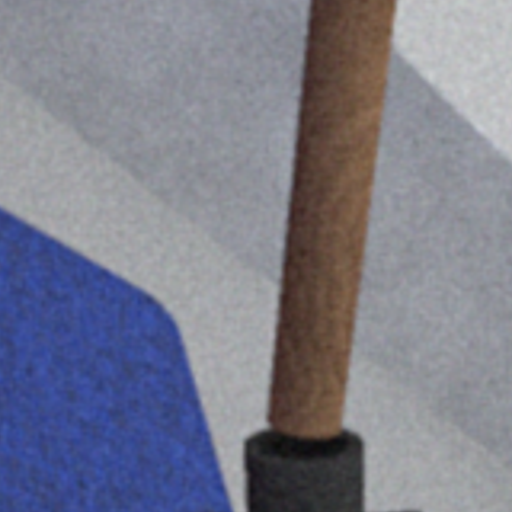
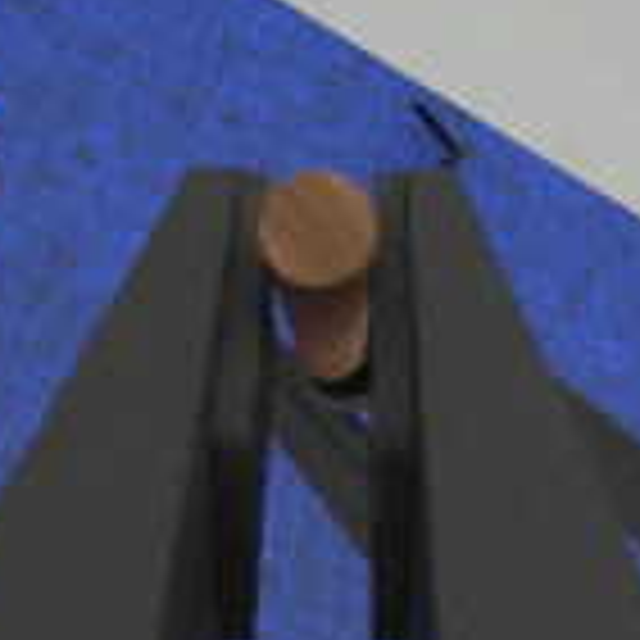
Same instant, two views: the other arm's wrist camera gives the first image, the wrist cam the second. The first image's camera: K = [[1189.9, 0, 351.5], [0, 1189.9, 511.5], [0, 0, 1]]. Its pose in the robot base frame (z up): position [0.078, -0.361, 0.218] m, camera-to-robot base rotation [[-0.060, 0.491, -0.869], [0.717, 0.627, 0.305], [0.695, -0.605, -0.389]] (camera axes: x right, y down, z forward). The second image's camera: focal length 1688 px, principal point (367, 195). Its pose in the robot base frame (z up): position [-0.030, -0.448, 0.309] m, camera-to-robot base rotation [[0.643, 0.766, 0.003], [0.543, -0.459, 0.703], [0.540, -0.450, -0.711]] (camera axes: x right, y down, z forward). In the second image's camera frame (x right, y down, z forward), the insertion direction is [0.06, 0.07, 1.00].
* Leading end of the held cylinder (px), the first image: (303, 424)
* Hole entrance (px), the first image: (303, 443)
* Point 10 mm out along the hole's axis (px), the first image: (301, 336)
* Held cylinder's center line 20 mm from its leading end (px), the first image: (329, 203)
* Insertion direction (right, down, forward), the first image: [0.00, 0.91, 0.41]
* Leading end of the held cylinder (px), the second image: (329, 345)
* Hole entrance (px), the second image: (344, 359)
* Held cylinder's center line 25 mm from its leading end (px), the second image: (327, 317)
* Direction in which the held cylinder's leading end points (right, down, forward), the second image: [-0.01, 0.18, 0.98]
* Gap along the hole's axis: 1.1 mm
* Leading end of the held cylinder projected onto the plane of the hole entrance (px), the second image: (330, 345)
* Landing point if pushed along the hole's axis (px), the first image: (304, 435)

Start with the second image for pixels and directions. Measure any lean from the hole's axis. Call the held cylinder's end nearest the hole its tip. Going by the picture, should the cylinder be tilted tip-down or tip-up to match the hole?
tip-up

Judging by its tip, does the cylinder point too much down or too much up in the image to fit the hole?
down

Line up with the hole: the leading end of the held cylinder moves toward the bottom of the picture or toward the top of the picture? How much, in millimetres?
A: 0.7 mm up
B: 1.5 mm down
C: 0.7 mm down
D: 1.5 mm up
B

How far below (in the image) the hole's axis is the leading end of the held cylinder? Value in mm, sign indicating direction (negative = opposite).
-1.5

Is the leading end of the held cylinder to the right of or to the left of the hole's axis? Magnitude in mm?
1.4 mm left

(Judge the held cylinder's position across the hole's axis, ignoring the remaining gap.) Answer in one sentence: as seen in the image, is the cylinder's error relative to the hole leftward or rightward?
Its error is leftward.

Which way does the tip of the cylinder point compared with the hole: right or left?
Left

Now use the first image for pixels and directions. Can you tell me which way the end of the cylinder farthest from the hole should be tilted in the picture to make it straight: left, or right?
Left

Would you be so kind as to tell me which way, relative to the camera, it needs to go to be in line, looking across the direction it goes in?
Toward the camera
